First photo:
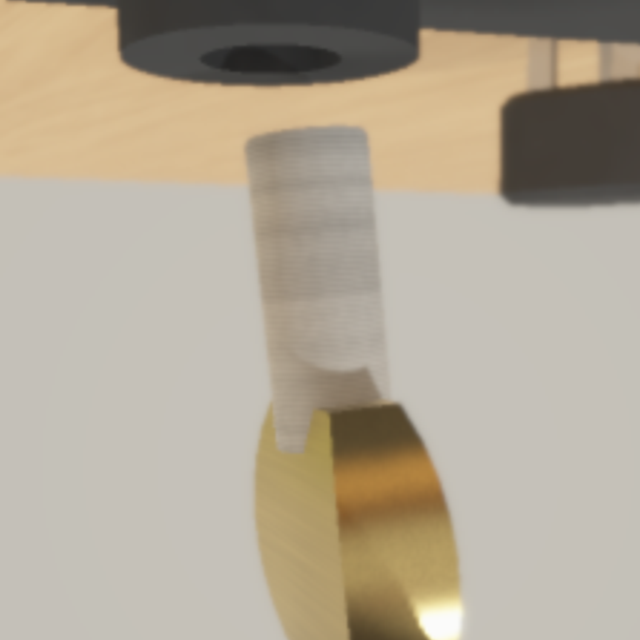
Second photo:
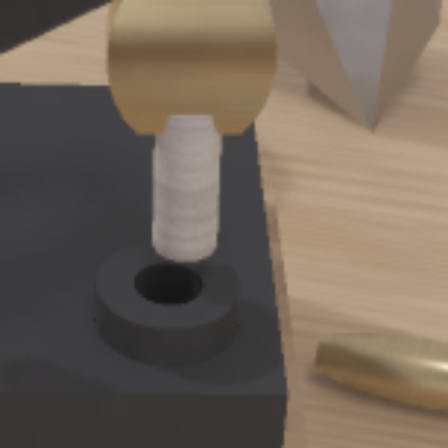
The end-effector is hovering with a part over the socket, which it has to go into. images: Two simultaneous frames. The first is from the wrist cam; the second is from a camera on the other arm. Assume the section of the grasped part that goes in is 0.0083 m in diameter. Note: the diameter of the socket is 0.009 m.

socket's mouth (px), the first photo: [271, 59]
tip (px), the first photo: [305, 135]
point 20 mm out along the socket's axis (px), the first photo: [282, 376]
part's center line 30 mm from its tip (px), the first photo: [348, 567]
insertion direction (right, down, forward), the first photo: [-0.02, -0.98, -0.18]
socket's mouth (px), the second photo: [168, 284]
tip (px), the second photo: [184, 244]
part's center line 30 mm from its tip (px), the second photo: [190, 35]
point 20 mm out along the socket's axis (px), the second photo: [176, 154]
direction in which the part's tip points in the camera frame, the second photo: [-0.04, 0.83, 0.55]
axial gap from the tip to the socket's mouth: 4 mm
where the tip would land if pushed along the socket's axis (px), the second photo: [183, 271]
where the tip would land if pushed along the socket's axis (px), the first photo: [303, 68]
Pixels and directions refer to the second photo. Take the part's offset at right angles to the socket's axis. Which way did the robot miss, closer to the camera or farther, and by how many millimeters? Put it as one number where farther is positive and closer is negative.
+3 mm
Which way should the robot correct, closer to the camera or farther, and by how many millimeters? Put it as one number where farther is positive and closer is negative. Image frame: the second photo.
-3 mm
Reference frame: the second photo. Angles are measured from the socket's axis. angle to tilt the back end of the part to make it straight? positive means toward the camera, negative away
+4°
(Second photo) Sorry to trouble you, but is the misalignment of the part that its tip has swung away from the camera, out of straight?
No
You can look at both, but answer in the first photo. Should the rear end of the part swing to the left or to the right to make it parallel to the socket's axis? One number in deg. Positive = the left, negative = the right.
4
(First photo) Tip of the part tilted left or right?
Left
